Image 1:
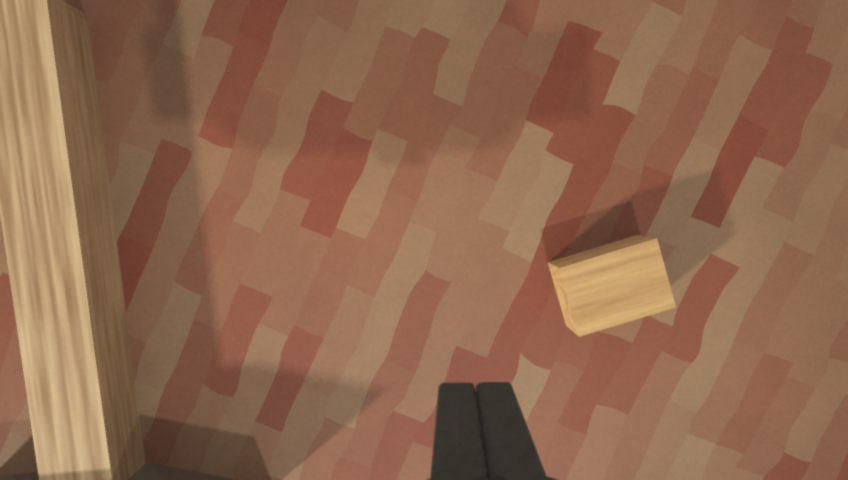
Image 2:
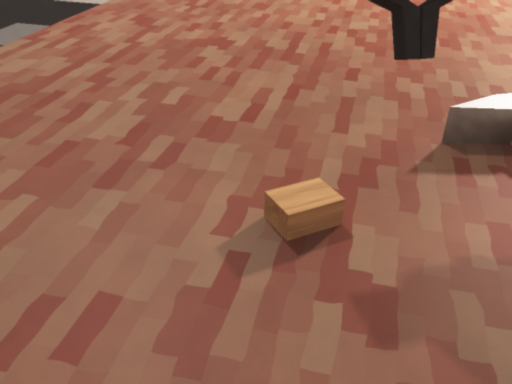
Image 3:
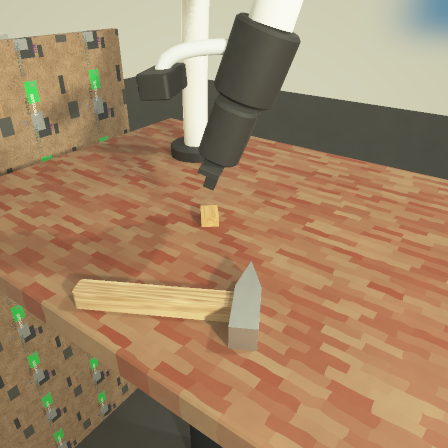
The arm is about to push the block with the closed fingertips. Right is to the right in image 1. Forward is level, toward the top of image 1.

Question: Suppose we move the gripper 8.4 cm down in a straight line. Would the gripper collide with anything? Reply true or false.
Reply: true
